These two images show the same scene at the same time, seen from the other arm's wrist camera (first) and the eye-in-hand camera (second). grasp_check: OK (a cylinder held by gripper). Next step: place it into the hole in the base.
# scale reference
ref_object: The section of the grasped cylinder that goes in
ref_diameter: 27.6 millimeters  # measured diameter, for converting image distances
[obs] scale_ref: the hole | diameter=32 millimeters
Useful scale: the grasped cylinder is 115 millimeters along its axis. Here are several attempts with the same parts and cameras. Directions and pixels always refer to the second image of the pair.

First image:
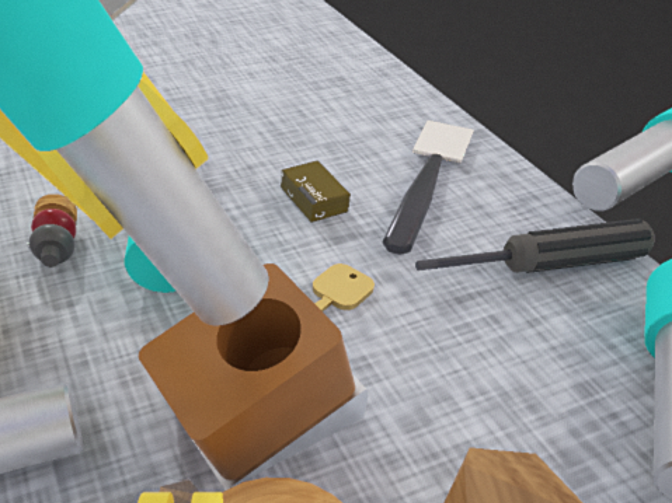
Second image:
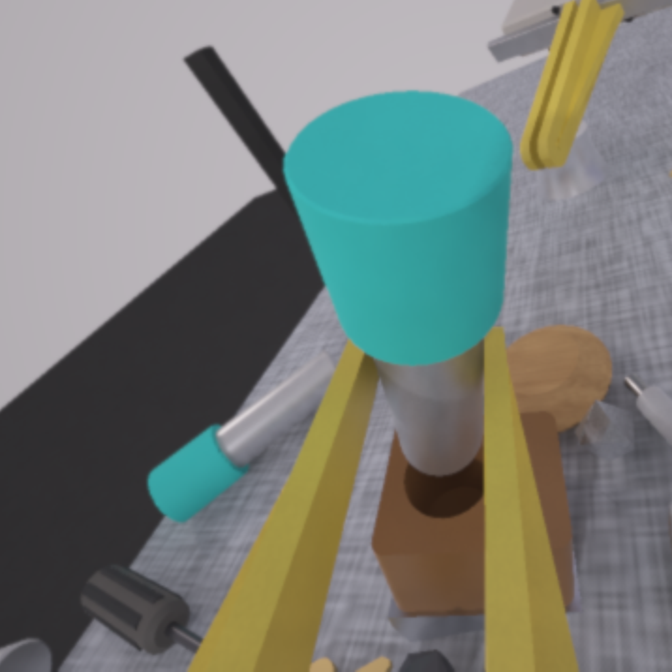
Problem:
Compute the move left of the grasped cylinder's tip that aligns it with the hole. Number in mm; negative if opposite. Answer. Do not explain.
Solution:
1
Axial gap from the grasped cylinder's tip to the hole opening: 24 mm

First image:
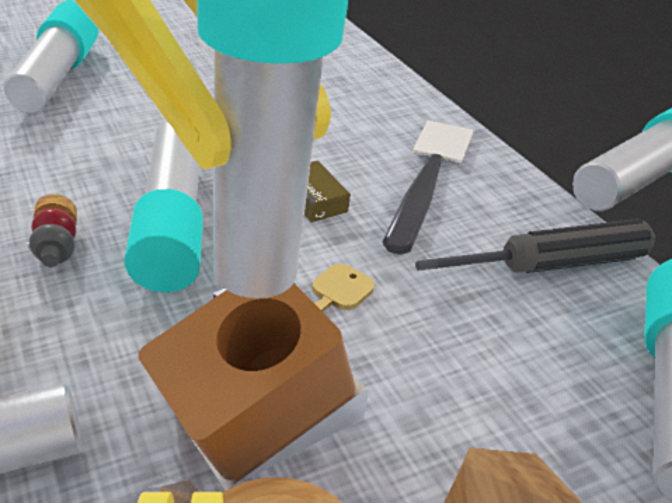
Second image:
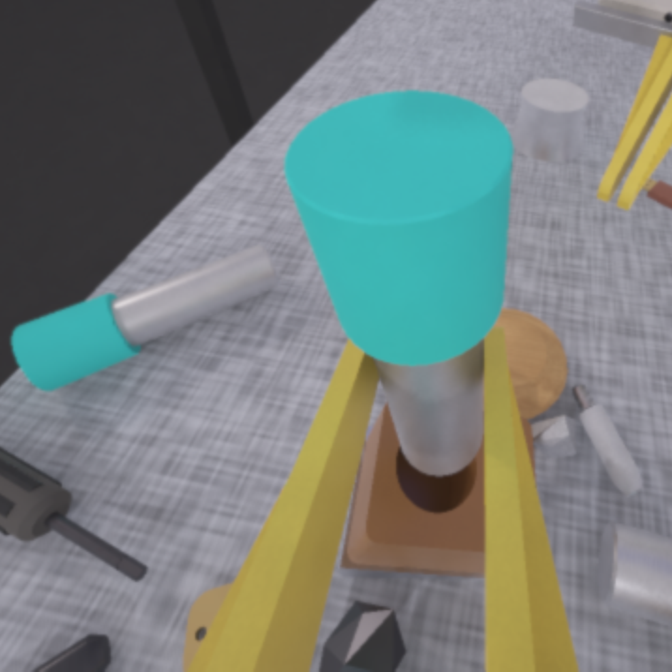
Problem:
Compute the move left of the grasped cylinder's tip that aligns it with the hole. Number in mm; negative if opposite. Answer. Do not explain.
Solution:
-7
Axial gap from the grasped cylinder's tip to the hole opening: 30 mm
